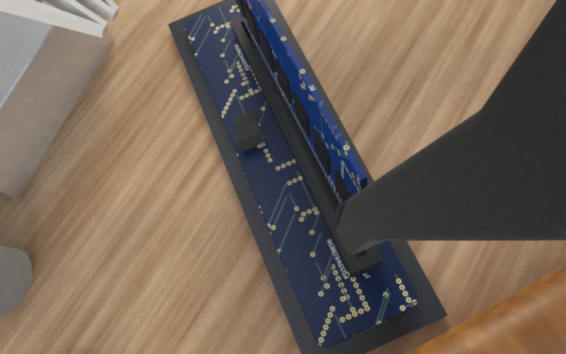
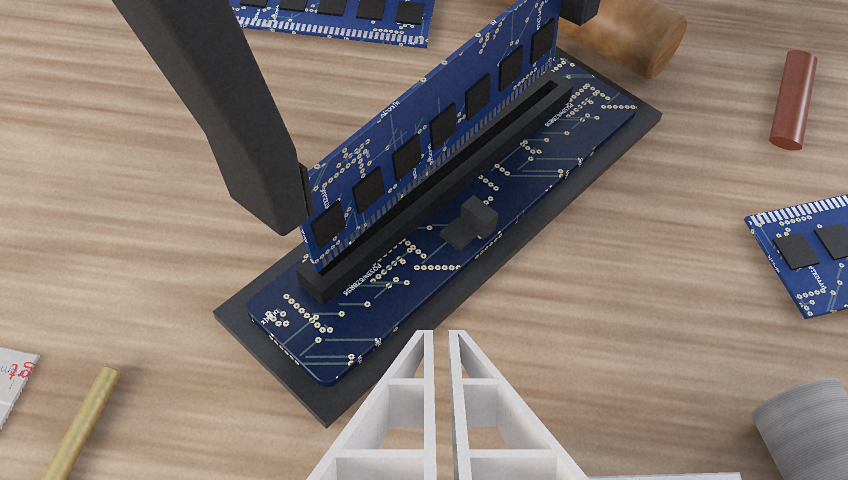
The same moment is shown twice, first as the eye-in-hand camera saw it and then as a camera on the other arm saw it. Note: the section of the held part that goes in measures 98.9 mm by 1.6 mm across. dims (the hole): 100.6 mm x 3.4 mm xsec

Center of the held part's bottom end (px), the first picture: [293, 111]
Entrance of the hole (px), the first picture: [295, 123]
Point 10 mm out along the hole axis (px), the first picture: [292, 108]
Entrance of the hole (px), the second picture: [447, 168]
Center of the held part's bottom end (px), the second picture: [443, 159]
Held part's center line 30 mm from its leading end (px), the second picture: [438, 84]
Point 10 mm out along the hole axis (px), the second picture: [449, 145]
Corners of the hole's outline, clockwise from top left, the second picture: [316, 266], [548, 81], [557, 86], [325, 274]
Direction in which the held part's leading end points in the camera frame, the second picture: [0.06, 0.55, 0.84]
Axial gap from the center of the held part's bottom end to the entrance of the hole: 5 mm
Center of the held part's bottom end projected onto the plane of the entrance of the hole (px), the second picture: [442, 170]
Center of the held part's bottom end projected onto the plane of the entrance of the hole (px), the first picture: [295, 119]
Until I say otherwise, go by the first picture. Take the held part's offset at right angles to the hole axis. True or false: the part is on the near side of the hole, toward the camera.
False
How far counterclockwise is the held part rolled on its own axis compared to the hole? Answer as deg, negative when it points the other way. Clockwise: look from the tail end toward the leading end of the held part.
0
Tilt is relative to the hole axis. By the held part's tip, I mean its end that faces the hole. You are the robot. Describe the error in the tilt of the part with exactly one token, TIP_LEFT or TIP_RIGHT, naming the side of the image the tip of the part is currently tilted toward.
TIP_LEFT
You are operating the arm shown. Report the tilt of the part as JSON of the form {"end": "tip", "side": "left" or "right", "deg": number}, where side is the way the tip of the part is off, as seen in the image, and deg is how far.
{"end": "tip", "side": "left", "deg": 2}
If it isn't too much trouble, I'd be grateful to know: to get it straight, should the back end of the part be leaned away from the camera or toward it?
Toward
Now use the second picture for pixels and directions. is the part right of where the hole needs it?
no
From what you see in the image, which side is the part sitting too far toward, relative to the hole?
The left
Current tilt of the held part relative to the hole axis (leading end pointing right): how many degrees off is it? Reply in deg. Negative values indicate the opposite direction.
5
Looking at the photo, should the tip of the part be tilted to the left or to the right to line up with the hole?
To the left.
